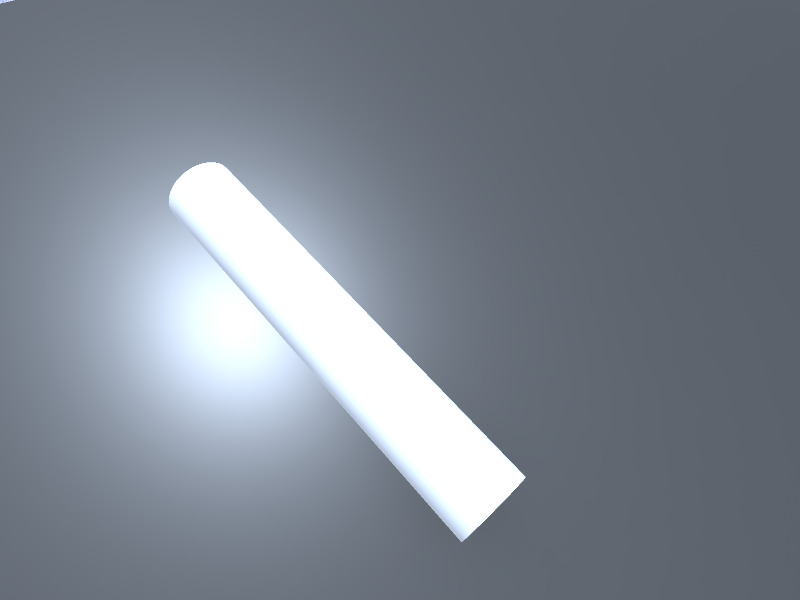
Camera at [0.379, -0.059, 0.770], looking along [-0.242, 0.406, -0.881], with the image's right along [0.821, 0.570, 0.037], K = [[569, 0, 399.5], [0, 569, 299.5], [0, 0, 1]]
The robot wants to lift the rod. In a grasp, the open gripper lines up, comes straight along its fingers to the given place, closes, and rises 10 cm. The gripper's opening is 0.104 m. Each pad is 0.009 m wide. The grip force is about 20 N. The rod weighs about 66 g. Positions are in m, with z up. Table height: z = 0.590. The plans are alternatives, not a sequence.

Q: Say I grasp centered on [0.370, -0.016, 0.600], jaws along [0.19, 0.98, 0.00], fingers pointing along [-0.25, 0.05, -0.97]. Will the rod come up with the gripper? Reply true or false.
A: true

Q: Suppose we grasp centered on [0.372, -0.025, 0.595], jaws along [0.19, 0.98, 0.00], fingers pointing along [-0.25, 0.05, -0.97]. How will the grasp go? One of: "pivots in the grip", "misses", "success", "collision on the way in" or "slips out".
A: success

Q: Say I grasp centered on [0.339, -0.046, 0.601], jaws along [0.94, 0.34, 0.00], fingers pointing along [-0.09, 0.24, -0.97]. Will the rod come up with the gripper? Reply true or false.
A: false

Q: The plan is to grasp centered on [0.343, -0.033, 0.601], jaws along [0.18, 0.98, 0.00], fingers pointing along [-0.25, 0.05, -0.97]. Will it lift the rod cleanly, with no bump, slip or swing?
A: Yes

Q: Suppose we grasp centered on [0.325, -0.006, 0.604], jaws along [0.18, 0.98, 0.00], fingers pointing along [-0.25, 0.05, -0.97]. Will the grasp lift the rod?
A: Yes.

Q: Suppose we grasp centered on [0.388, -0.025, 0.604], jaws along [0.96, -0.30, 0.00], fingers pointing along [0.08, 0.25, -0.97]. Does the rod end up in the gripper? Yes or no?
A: No

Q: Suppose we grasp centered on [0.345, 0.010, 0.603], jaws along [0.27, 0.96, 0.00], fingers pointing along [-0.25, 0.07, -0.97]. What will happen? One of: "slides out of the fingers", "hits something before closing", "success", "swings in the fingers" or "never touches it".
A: success

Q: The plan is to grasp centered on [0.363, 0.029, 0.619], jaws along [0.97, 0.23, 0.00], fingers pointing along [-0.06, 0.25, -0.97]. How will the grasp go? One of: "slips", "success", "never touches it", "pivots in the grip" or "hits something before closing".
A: never touches it

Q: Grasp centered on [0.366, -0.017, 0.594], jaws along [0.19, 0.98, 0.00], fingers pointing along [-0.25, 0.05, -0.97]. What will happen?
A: It's held firmly, and lifts cleanly.
